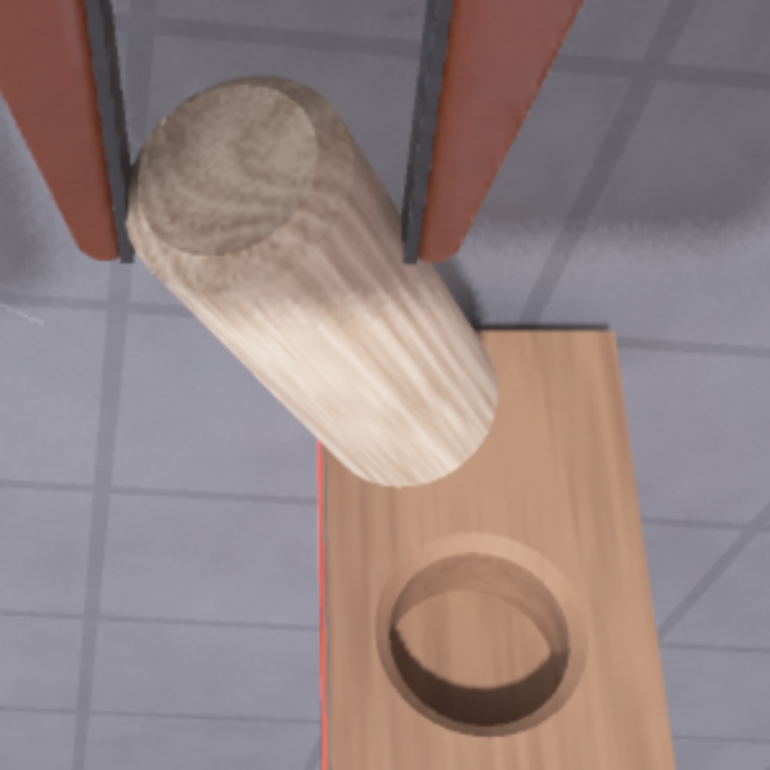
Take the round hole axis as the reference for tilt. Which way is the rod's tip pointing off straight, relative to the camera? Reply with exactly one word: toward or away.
away

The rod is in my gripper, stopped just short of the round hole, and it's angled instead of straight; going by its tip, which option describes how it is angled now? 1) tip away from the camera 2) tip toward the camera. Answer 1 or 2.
1

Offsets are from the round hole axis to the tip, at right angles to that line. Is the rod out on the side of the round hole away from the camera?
Yes

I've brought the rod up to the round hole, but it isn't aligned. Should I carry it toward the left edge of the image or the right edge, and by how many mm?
The right edge, 12.3 mm

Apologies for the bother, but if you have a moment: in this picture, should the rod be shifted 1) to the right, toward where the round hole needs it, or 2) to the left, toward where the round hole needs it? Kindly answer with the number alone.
1

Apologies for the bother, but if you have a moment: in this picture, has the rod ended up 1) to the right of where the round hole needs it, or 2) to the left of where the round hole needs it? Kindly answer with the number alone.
2

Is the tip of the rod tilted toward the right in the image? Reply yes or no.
yes

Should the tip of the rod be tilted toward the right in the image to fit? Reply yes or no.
no
